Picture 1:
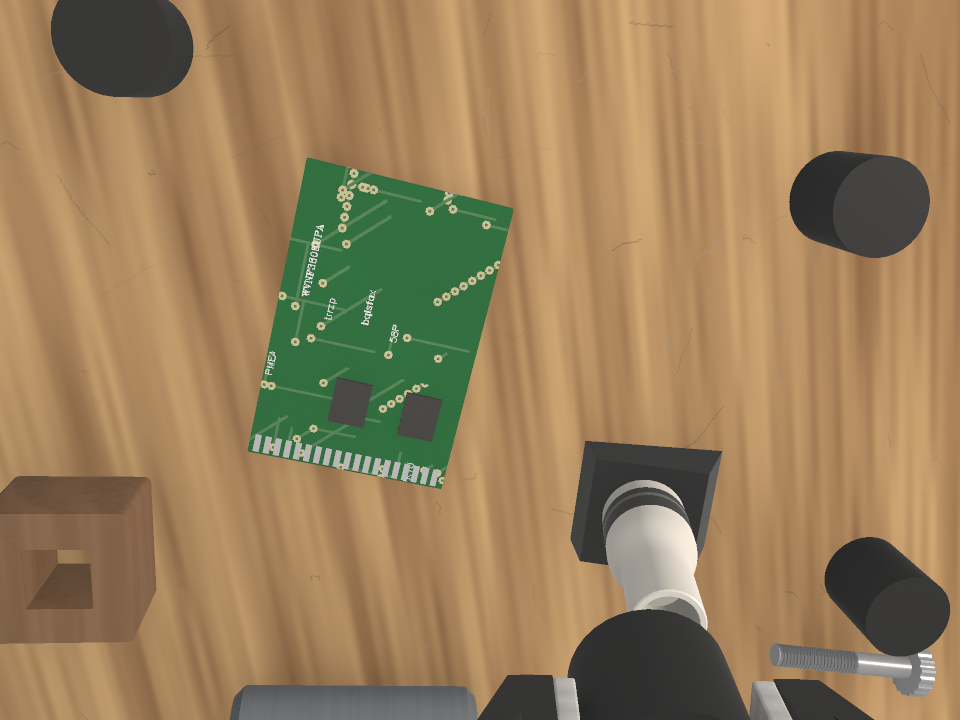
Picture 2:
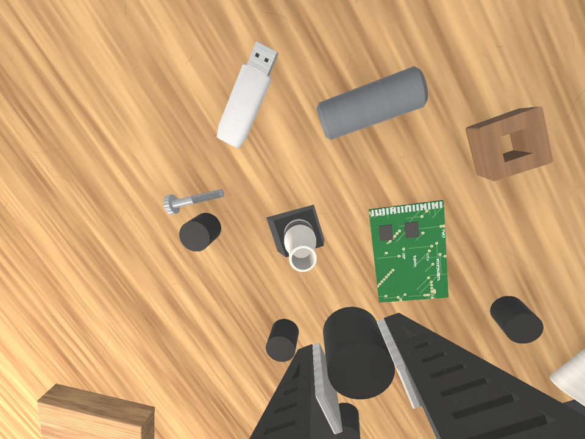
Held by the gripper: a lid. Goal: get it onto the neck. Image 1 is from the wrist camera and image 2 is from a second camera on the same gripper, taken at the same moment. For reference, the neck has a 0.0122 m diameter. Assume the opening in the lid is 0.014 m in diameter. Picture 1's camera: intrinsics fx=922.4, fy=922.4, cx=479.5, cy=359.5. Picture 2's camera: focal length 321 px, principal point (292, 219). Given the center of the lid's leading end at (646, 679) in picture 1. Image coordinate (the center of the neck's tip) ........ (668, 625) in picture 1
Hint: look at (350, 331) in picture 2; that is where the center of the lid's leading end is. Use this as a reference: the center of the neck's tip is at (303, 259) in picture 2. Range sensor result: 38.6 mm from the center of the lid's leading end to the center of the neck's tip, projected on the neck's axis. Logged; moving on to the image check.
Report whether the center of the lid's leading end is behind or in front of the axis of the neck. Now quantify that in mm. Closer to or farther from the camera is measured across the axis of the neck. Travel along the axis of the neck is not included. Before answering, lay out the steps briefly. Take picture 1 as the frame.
Picture 1: leading end at (646, 679), neck at (668, 625)
Picture 2: leading end at (350, 331), neck at (303, 259)
Let g be the gap along the axis, d the offset away from picture 1's camera, and s the offset to the right in picture 1
s ≈ -4.2 mm
In picture 1 it looks 5.4 mm out along the axis: 0.51 g + 0.86 d + 0.02 s = 5.4
In picture 2 it looks 25.6 mm out along the axis: 0.35 g - 0.83 d + 0.43 s = 25.6
Solving: g = 38.8 mm, d = -16.6 mm
Final answer: In front, 16.6 mm
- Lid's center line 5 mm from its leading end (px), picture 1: (653, 706)
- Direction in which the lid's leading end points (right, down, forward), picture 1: [0.02, -0.25, 0.97]
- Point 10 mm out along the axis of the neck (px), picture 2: (304, 267)
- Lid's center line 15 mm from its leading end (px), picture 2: (358, 362)
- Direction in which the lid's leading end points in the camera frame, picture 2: [0.02, -0.25, 0.97]
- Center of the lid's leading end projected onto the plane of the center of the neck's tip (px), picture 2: (333, 281)
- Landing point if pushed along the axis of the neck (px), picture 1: (621, 533)
